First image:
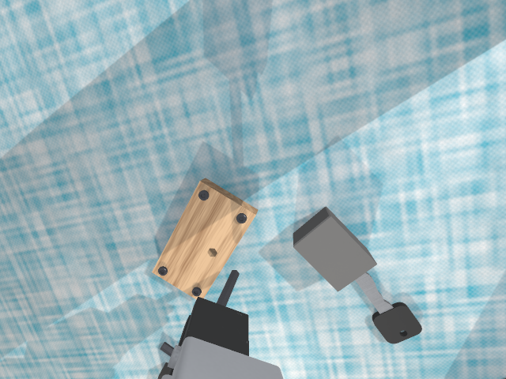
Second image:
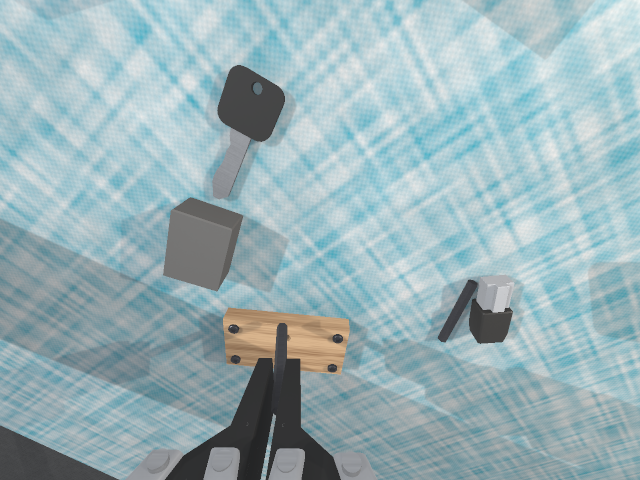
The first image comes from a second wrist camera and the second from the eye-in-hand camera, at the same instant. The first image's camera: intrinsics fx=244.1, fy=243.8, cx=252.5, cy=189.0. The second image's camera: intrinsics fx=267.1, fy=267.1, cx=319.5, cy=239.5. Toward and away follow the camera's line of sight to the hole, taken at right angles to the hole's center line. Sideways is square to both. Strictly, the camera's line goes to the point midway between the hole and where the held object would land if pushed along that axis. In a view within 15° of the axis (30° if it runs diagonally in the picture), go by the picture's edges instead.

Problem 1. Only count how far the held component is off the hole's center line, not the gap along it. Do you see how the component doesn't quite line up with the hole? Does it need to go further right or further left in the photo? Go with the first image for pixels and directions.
It needs to go further left.

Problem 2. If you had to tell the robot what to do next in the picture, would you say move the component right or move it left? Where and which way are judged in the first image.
I'd say move it left.

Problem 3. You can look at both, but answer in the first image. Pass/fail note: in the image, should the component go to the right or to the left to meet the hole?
To the left

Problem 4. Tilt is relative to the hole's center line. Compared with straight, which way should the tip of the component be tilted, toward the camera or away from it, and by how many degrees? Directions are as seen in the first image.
Away from the camera, 6.6°

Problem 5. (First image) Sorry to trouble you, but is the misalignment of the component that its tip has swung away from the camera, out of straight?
No

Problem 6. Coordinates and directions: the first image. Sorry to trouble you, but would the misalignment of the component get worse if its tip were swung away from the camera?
No
